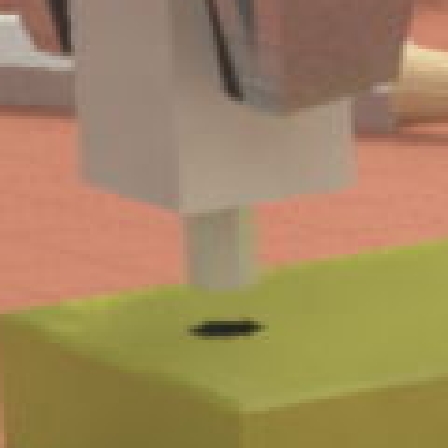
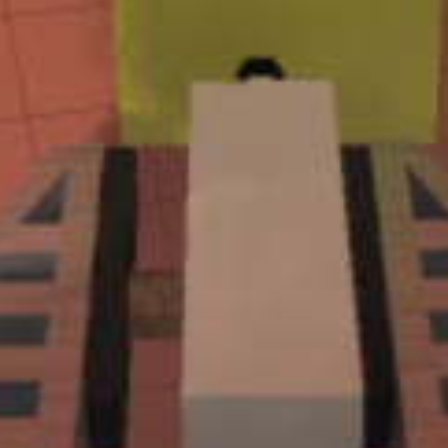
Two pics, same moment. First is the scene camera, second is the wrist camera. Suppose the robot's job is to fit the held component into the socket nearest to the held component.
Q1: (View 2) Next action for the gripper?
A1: It's lined up and straight, so push it straight in.
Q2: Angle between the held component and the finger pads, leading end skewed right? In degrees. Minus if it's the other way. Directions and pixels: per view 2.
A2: 0
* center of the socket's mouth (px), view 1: (226, 329)
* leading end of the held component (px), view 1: (223, 284)
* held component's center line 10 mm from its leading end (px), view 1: (211, 94)
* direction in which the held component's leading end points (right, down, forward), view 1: [0.03, 0.94, 0.33]
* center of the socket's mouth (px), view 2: (259, 75)
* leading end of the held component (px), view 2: (260, 92)
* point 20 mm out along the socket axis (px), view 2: (265, 243)
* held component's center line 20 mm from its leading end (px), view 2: (266, 267)
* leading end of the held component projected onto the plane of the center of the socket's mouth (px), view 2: (259, 75)
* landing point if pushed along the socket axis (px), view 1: (226, 329)
